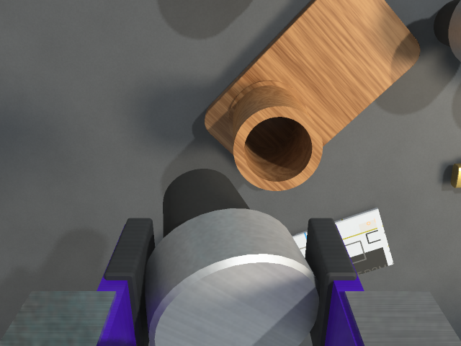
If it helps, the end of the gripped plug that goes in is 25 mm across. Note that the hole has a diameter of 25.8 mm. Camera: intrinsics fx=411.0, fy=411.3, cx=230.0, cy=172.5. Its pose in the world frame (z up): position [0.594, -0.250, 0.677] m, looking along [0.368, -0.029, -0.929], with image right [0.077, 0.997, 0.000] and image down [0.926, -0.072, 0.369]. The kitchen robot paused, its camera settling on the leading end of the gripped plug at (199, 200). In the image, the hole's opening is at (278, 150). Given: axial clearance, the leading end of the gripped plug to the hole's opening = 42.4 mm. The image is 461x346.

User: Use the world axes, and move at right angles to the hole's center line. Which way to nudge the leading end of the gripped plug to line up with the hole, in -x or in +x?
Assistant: +x
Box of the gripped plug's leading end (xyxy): [163, 168, 234, 229]
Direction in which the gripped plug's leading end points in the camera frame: [-0.24, -0.50, 0.83]
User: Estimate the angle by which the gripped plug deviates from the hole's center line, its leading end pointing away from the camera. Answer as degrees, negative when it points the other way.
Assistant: -11
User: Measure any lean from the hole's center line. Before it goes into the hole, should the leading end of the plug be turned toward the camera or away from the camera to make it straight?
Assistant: away
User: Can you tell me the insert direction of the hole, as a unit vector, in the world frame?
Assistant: [0.00, 0.00, -1.00]
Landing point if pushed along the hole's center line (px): (207, 152)
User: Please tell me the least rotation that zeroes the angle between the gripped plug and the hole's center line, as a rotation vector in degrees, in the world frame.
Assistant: [13, -11, 0]
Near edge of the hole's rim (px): (276, 117)
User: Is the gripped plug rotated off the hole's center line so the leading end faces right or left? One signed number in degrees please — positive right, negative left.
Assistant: -13
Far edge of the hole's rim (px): (279, 181)
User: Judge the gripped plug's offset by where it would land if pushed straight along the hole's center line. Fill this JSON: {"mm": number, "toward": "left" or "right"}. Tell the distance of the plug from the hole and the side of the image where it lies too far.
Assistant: {"mm": 27, "toward": "left"}
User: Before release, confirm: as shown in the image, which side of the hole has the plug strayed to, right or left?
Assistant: Left
